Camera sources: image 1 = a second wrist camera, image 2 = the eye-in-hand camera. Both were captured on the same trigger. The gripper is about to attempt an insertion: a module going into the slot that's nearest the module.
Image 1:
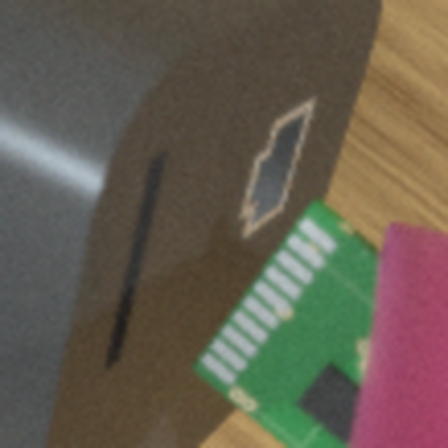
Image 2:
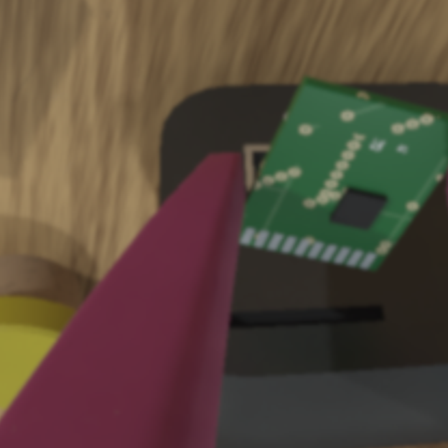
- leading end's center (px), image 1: (252, 285)
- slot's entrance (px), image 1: (134, 265)
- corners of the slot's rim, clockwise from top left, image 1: (151, 159), (168, 149), (119, 359), (103, 372)
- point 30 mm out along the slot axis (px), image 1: (423, 417)
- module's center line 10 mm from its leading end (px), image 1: (334, 355)
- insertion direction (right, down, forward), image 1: [-0.88, -0.46, 0.11]
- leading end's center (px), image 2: (303, 252)
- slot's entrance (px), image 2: (306, 316)
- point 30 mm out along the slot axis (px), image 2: (322, 193)
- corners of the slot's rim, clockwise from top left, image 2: (226, 312), (382, 304), (385, 320), (227, 329)
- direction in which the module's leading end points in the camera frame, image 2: [-0.41, 0.61, 0.68]
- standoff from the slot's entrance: 9 mm
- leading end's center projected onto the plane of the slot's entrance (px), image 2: (299, 287)
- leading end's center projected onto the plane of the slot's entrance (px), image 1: (165, 240)
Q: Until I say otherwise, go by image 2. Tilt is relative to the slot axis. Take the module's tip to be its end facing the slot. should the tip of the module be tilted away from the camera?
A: yes
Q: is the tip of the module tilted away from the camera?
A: no
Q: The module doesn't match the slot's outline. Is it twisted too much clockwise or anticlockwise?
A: clockwise
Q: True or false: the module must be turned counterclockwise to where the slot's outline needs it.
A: True
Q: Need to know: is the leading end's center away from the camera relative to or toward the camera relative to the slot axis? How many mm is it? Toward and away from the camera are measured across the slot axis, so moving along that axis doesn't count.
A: away, 5 mm
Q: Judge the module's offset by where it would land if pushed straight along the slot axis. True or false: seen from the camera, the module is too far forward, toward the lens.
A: False
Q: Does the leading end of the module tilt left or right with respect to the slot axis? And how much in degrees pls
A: left, 15°
